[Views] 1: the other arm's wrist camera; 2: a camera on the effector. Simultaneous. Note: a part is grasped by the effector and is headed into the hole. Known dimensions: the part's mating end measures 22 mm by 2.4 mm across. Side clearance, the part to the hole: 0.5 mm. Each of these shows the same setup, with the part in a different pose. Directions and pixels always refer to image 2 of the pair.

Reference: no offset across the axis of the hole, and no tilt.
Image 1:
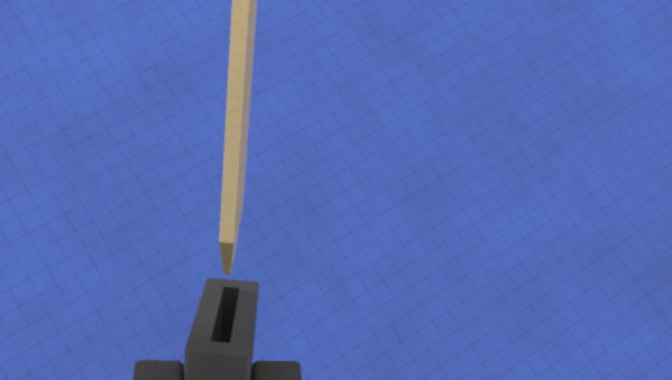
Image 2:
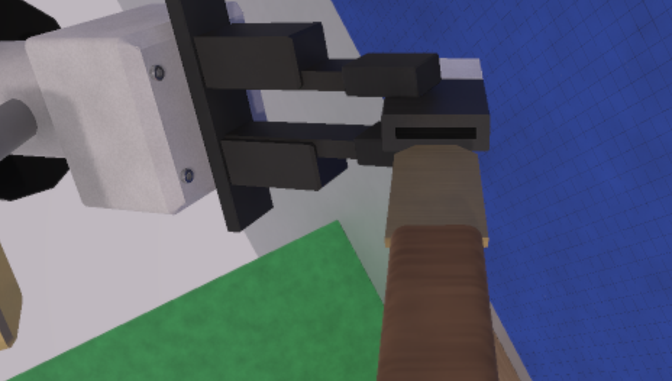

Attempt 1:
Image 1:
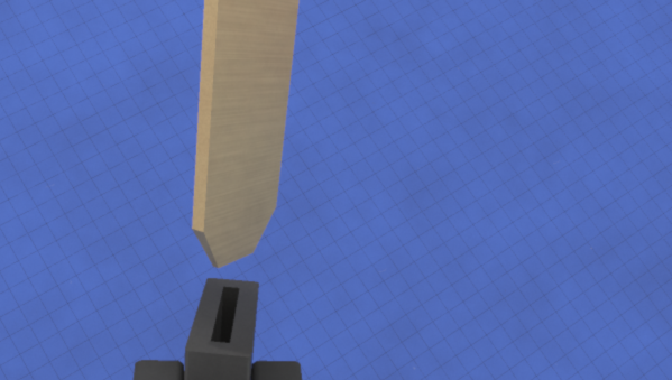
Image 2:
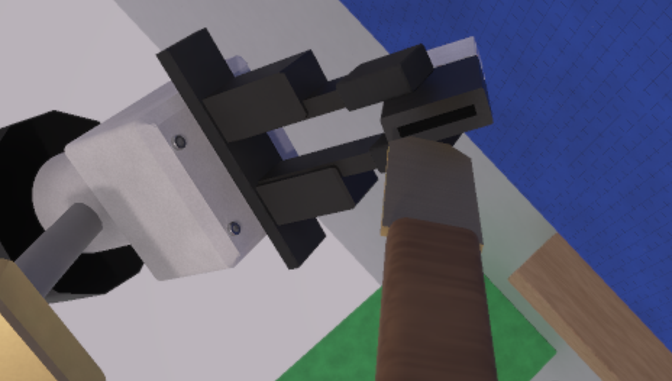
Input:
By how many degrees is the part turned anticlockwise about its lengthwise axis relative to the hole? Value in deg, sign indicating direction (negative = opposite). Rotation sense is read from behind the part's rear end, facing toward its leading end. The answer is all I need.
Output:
-31

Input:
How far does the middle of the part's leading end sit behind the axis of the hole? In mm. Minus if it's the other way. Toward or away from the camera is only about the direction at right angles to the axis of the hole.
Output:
2

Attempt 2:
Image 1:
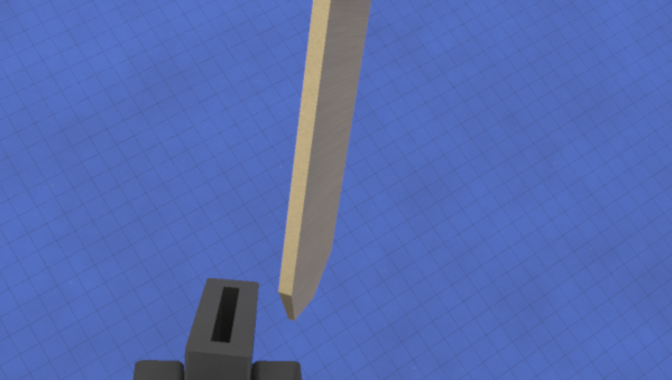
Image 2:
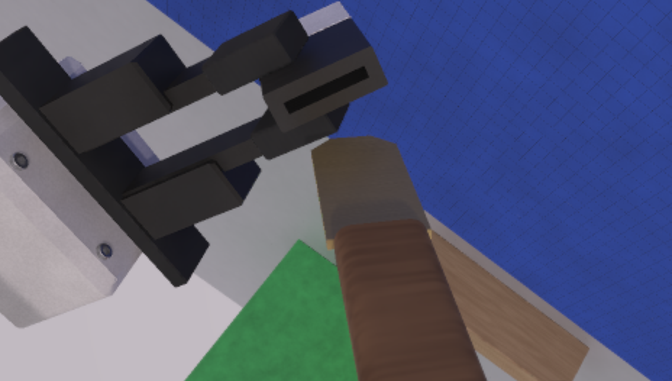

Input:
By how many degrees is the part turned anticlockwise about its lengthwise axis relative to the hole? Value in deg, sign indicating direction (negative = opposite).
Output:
-21

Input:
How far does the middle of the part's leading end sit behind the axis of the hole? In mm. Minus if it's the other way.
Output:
14

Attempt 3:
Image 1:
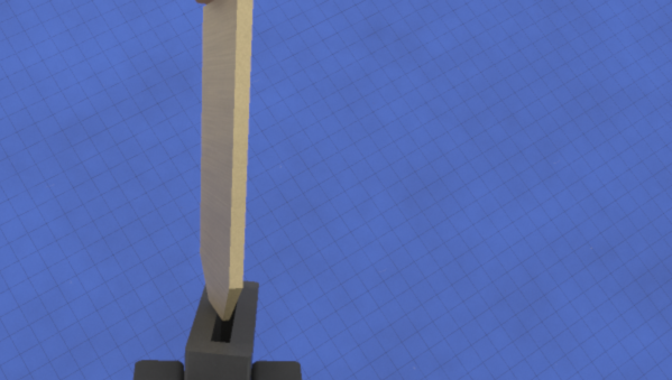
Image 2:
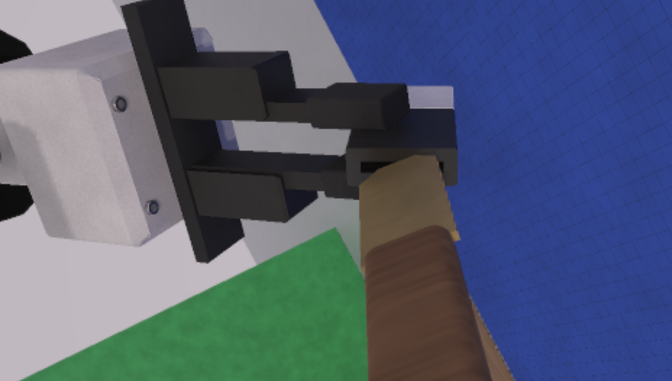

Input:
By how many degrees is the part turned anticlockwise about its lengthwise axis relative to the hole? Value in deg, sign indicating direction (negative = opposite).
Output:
20

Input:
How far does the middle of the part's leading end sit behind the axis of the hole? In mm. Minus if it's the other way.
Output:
-1
